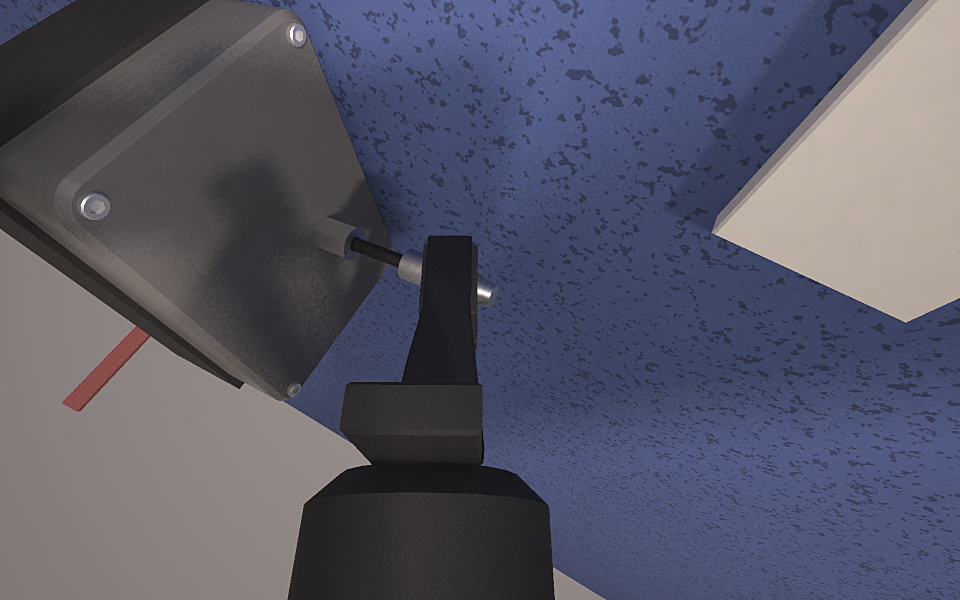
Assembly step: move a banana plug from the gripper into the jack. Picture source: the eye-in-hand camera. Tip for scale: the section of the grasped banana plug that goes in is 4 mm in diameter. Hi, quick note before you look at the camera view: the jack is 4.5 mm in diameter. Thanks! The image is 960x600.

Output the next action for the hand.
It's lined up and straight, so guide it straight in.
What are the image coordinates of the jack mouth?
[355, 244]
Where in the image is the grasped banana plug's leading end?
[355, 244]
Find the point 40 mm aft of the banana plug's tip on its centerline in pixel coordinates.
[476, 290]
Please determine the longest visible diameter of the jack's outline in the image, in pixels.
15 px
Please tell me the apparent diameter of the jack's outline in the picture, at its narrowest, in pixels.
9 px
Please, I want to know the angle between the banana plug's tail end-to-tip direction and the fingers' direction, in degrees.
63°
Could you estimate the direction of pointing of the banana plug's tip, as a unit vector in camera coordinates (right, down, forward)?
[-0.89, -0.33, 0.33]
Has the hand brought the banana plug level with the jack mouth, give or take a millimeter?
Yes
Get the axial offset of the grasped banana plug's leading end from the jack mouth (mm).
0.2 mm
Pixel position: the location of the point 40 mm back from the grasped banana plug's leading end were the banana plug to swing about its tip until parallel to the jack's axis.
[476, 290]
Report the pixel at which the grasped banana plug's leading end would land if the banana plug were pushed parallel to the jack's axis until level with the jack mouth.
[355, 244]
